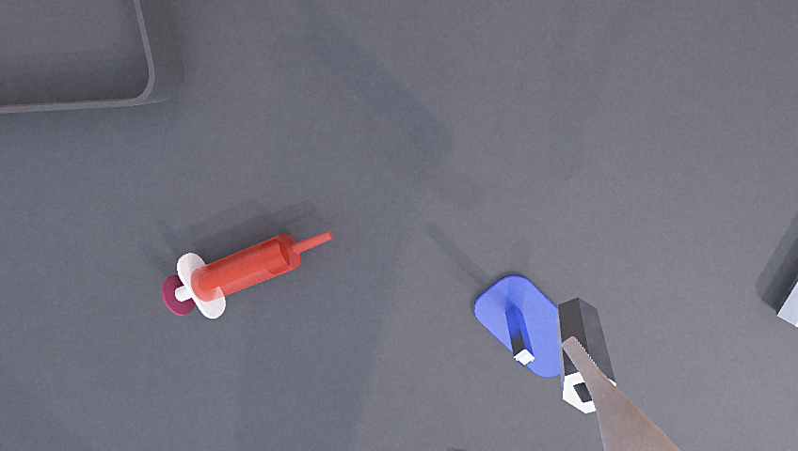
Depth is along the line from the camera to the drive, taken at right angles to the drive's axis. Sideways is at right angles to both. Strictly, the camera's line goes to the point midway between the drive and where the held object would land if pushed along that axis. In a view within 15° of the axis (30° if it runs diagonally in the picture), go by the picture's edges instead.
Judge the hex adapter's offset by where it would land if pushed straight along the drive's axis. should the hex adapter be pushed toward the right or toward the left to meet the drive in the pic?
toward the left
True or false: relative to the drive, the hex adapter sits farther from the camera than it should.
False
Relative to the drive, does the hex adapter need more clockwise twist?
No.
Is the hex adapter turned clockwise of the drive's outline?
Yes.
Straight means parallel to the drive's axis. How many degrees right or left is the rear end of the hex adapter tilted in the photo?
8.1° left.
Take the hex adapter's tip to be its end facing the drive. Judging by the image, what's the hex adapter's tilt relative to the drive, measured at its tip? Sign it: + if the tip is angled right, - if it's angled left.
8.1°
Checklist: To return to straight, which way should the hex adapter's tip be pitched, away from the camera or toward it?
The tip should be pitched 3.3° toward the camera.
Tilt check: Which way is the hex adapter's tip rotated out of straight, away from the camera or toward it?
The tip is rotated 3.3° away from the camera.
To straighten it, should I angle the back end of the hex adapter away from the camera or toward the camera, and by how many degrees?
Away from the camera, 3.3 degrees
